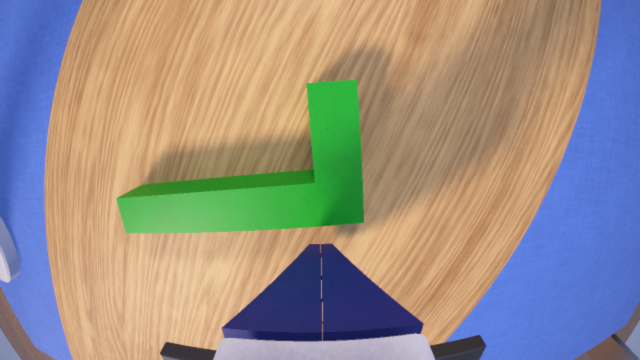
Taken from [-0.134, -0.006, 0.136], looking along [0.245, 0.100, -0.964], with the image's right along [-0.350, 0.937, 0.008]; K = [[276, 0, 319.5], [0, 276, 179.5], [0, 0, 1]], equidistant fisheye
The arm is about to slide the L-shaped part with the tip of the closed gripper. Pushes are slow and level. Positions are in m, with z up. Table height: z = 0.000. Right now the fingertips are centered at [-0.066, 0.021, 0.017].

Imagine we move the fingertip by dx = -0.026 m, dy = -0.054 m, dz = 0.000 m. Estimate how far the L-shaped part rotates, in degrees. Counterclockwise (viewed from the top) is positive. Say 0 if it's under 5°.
0

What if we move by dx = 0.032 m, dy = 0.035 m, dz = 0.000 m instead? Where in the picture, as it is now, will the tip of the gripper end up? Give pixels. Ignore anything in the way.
[357, 317]

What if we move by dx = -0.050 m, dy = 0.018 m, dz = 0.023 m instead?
[410, 197]

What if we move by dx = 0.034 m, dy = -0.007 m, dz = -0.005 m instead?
[288, 297]

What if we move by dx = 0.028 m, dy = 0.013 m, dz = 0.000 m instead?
[324, 304]
